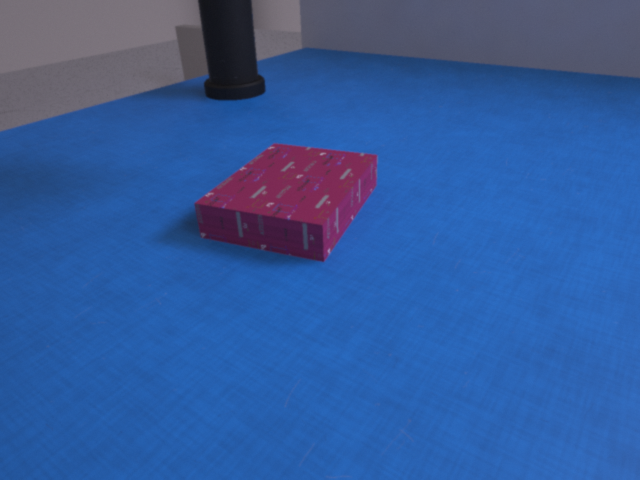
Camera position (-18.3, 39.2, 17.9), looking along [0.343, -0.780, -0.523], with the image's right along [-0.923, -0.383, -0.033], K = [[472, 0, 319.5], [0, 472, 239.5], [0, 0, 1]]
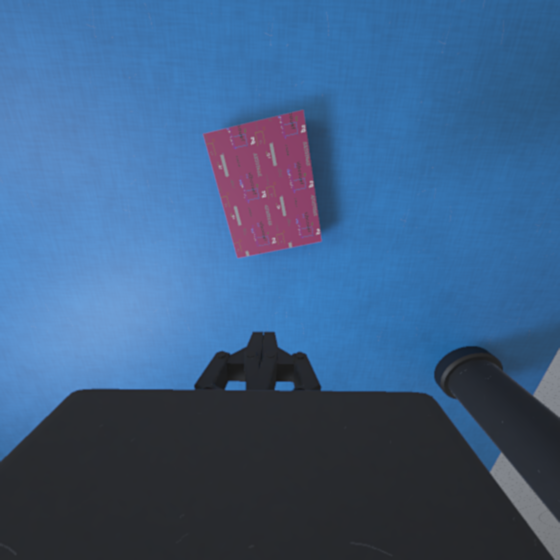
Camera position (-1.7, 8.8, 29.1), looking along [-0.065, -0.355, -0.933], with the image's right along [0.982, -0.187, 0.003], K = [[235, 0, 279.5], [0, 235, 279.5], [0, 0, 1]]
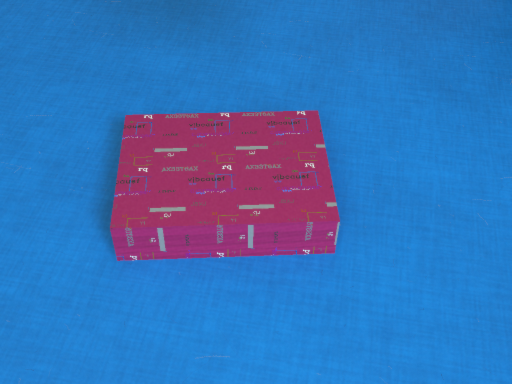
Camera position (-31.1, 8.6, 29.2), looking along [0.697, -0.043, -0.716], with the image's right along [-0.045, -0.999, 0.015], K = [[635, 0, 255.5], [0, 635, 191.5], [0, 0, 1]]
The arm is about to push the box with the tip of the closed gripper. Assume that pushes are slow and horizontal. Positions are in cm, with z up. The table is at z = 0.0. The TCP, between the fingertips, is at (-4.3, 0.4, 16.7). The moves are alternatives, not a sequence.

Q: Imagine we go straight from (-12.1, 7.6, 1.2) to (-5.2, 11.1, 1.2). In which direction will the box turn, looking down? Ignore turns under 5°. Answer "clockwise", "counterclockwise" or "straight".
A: clockwise

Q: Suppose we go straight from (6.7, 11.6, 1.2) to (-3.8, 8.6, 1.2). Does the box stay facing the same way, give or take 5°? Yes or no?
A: Yes

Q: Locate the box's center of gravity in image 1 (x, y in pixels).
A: (295, 193)
